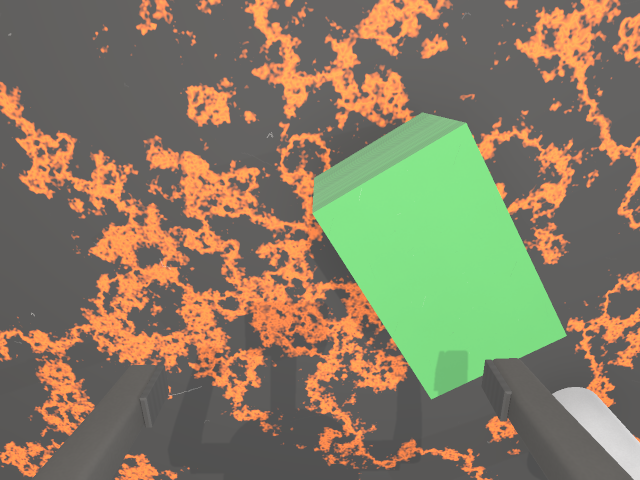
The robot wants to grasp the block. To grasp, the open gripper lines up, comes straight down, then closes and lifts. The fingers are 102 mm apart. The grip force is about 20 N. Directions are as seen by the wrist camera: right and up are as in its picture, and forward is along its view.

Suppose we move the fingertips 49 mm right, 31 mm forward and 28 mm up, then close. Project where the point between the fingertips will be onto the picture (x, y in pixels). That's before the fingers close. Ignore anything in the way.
(446, 279)

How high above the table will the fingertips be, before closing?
65 mm

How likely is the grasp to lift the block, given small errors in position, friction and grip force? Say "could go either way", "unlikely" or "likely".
could go either way

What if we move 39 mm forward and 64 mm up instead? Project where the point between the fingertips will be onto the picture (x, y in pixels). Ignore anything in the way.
(323, 192)

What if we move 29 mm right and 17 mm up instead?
(415, 322)

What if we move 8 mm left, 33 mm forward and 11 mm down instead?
(304, 375)

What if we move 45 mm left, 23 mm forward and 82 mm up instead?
(204, 138)

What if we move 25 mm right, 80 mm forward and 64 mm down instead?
(371, 448)

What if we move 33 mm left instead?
(222, 375)
